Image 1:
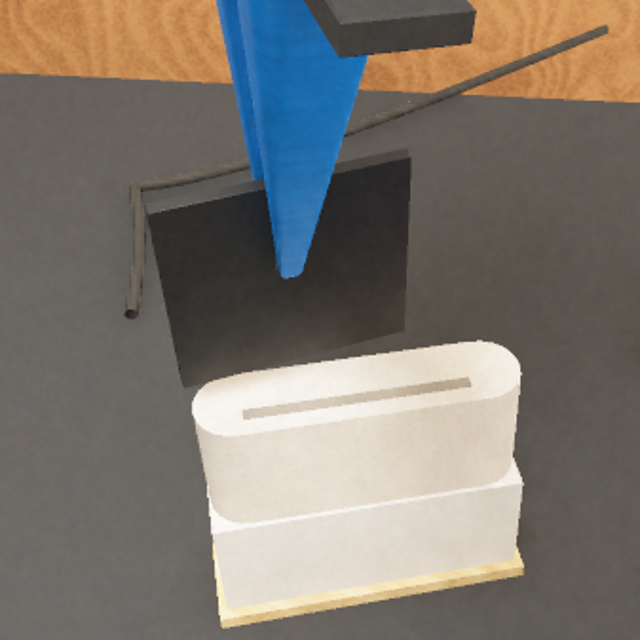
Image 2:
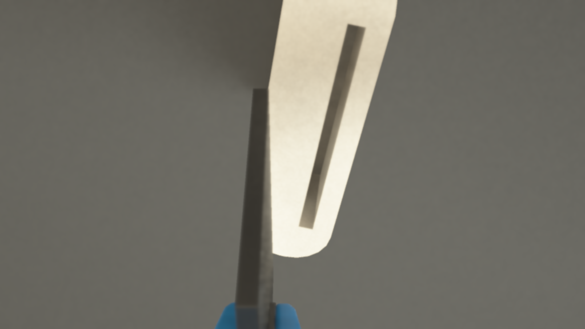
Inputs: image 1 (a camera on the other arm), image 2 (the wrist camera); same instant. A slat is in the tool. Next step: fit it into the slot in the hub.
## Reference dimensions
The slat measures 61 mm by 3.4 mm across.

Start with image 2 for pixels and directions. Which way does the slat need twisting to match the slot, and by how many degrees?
Clockwise, 9°
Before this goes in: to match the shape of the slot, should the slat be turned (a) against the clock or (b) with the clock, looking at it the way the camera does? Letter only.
b
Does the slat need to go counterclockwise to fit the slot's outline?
No
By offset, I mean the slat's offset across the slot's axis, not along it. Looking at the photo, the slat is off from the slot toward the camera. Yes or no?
No
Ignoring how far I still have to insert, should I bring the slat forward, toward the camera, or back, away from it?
I should bring it forward.
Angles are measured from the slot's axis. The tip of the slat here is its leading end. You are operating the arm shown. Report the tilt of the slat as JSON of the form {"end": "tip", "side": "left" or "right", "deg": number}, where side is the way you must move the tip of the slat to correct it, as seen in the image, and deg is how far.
{"end": "tip", "side": "right", "deg": 7}
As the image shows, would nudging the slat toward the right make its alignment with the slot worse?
No
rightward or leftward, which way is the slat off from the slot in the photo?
leftward
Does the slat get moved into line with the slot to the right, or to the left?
right
